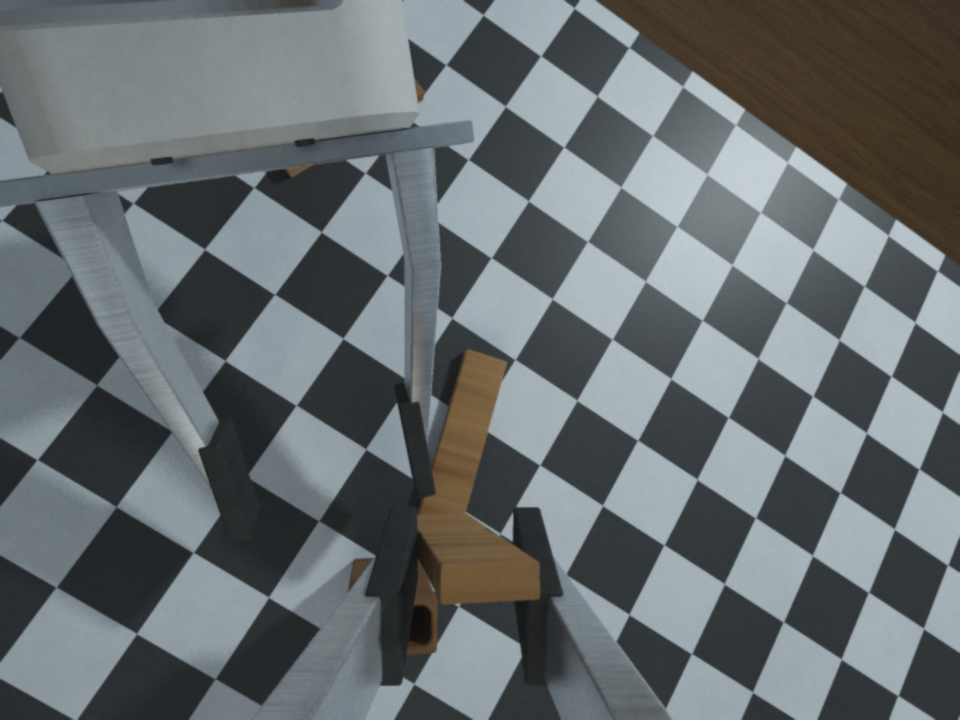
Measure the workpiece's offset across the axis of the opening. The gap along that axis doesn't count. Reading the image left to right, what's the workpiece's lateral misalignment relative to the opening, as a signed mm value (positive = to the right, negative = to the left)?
+13.1 mm

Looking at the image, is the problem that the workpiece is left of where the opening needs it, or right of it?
It's right of it.

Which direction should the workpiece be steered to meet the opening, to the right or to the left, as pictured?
It should be steered to the left.

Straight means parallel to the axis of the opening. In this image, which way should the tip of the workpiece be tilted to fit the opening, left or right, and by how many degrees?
Right, 2 degrees

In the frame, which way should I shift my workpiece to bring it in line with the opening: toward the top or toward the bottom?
bottom

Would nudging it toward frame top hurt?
Yes

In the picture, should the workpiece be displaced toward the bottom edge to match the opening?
Yes
